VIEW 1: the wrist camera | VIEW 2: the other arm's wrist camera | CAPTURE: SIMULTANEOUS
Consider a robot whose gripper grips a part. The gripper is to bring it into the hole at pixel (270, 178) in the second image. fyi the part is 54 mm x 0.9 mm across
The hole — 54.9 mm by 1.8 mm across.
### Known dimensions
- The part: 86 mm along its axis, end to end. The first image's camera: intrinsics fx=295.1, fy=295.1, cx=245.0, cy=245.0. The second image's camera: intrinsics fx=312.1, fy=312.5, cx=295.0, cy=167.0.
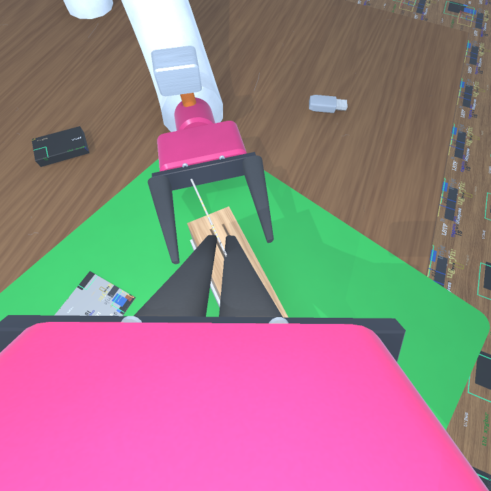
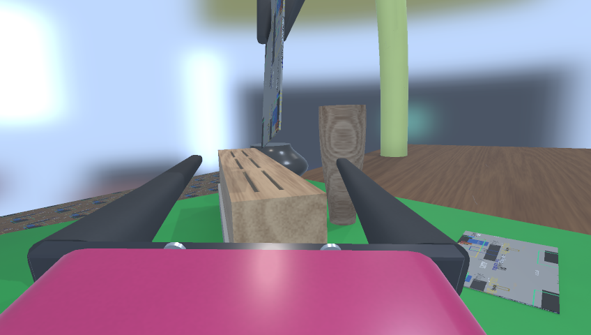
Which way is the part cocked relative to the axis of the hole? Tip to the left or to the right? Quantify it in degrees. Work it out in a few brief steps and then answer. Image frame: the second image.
Tip at (269, 141)
50 mm back along its center line: (272, 50)
If it were straight, that would be at (265, 40)
The difference has a component of 7.3 px to the right
At about 1.92 px/mm, that's 7.3 / 1.92 = 3.8 mm
Its tail end leans asin(3.8 / 50) = 4° that way, so its tip points to the left
=> Left, 4°

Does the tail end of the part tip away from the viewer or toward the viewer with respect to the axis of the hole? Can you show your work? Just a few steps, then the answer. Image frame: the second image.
If it were straight, the part would be seen about 86° from end-on
It's seen about 101° from end-on
Its tail end leans 101 - 86 = 15° away from the viewer, so its tip points toward the viewer
=> Away

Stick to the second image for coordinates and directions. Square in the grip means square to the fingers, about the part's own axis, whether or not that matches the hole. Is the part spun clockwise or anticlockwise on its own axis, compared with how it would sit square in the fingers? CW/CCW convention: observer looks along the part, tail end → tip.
Anticlockwise

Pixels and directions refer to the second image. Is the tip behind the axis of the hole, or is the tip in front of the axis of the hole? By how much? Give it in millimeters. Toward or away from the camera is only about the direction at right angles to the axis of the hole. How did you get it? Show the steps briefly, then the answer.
The second image: tip at (269, 141), hole at (270, 178)
The first image: tip at (225, 254), hole at (224, 257)
Let g be the gap along the axis, d the offset away from the second image's camera, and s the offset to the right in the second image
s ≈ 0.3 mm
In the second image it looks 19.5 mm out along the axis: 0.98 g + 0.19 d = 19.5
In the first image it looks 1.7 mm out along the axis: 0.37 g - 0.92 d - 0.14 s = 1.7
Solving: g = 18.8 mm, d = 5.7 mm
=> Behind, 5.7 mm
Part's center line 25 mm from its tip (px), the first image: (223, 250)
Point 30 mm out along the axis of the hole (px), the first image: (222, 241)
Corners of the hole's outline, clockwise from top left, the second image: (260, 170), (263, 170), (283, 189), (279, 189)
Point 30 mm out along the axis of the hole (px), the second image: (268, 119)
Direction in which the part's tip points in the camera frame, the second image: [-0.03, 0.99, -0.11]
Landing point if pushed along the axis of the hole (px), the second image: (270, 176)
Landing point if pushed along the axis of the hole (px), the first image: (225, 263)

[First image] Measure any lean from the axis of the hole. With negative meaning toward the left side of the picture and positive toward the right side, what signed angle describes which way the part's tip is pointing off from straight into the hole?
+2°

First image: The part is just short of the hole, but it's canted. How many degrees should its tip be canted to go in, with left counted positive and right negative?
+2°
